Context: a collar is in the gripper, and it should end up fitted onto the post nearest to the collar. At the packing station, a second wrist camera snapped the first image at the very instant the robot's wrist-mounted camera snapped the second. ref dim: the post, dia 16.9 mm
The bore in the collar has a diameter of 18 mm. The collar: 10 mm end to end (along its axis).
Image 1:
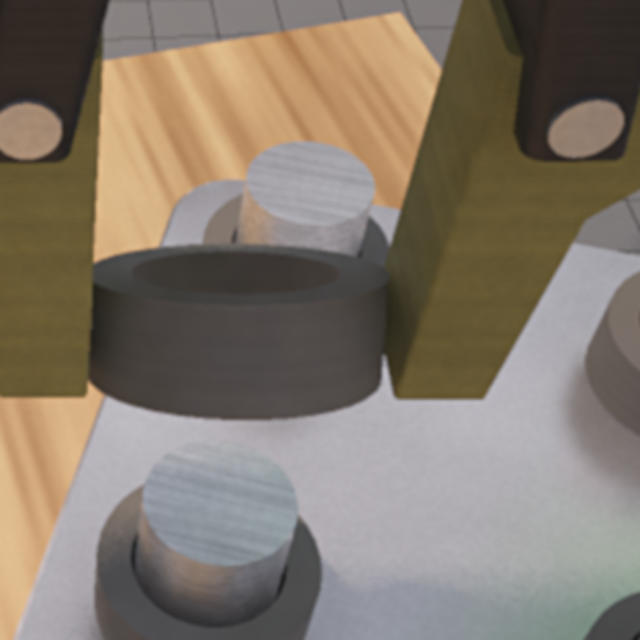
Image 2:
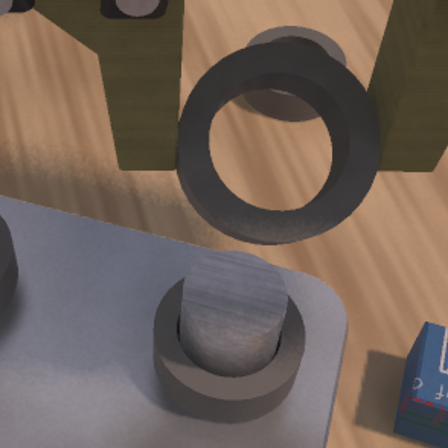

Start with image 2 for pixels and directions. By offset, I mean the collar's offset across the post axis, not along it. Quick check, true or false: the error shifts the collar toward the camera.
False
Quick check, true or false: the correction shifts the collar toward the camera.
True
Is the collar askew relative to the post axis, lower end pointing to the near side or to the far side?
Far side
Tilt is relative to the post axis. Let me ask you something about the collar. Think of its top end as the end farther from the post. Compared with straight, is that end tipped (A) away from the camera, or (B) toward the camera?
B
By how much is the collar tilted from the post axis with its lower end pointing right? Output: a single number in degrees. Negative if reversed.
-7
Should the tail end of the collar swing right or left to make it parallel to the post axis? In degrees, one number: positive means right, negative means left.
-7
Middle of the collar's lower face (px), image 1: (230, 376)
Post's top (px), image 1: (219, 500)
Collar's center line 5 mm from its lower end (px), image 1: (232, 322)
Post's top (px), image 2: (234, 293)
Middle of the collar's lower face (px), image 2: (267, 152)
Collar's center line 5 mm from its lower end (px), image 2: (273, 146)
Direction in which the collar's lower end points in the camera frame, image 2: [0.03, 0.09, 1.00]
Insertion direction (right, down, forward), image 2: [0.03, 0.61, 0.79]
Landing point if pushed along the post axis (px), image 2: (248, 262)
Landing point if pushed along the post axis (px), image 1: (200, 546)
